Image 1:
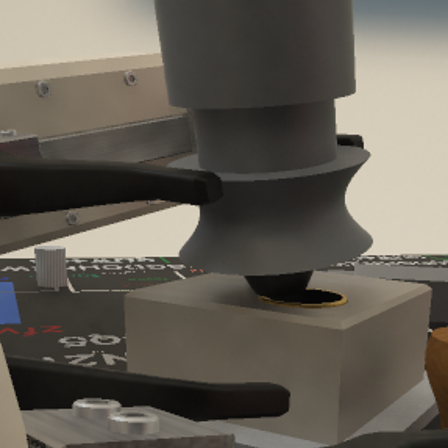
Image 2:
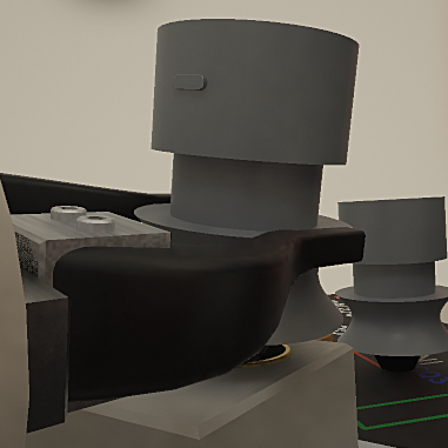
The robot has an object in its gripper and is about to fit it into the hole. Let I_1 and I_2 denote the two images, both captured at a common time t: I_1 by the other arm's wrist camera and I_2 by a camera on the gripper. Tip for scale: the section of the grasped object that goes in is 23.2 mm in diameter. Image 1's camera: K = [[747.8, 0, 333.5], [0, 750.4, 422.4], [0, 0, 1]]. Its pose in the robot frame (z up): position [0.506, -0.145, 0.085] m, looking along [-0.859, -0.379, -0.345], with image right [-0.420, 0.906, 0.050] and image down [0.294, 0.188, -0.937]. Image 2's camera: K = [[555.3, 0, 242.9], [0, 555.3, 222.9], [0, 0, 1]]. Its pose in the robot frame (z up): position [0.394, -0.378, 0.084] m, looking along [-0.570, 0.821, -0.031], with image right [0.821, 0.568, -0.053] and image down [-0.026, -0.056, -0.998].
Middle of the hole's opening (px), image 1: (303, 295)
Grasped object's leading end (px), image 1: (280, 288)
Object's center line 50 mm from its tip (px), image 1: (264, 113)
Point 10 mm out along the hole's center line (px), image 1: (304, 262)
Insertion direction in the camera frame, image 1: [-0.05, 0.94, 0.35]
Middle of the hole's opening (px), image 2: (243, 350)
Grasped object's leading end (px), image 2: (233, 351)
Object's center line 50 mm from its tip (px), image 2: (247, 172)
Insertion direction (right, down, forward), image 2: [0.05, 1.00, 0.03]
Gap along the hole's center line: 1.7 mm
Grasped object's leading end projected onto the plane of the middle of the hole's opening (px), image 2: (233, 357)
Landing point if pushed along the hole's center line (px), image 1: (280, 293)

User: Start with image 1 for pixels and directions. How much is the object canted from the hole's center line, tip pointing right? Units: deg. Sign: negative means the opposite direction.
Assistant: +6

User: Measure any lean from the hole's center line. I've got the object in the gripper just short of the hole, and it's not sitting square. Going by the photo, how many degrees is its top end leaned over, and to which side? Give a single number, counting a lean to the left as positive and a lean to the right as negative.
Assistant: 6°

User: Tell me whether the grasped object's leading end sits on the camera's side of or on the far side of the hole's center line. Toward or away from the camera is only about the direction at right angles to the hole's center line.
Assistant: Far side

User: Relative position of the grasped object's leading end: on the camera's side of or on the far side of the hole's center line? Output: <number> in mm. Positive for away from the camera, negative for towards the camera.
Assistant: +2.1

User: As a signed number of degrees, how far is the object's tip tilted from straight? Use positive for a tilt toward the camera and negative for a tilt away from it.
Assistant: -8°

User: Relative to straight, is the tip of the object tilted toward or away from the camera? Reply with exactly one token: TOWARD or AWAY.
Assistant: AWAY

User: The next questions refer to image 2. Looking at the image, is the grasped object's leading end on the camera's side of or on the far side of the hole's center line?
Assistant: Camera's side

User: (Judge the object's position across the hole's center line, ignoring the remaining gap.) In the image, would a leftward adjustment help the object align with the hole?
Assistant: No
